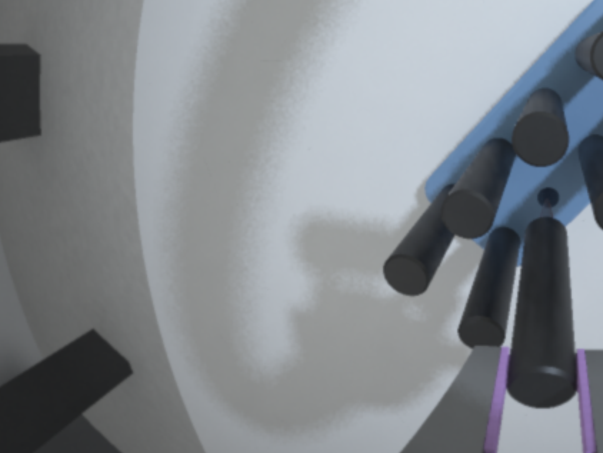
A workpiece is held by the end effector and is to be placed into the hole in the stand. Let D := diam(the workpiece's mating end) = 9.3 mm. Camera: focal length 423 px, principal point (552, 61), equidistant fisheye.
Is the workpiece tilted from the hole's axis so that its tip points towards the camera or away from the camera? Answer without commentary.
towards
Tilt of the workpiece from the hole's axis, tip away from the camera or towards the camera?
towards
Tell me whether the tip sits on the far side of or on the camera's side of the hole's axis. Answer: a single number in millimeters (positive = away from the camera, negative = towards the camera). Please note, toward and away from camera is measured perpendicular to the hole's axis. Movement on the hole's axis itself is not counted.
-2.8
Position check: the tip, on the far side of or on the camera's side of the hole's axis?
camera's side
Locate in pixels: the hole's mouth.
(548, 197)
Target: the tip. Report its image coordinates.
(547, 201)
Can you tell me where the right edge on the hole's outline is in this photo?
(559, 198)
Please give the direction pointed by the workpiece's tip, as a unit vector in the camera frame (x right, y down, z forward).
[0.00, -0.10, 0.99]
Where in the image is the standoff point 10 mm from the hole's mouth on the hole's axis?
(548, 205)
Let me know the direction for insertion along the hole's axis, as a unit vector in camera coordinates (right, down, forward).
[0.00, -0.02, 1.00]
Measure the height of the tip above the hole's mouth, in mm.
12.4 mm
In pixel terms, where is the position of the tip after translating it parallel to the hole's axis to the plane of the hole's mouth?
(547, 192)
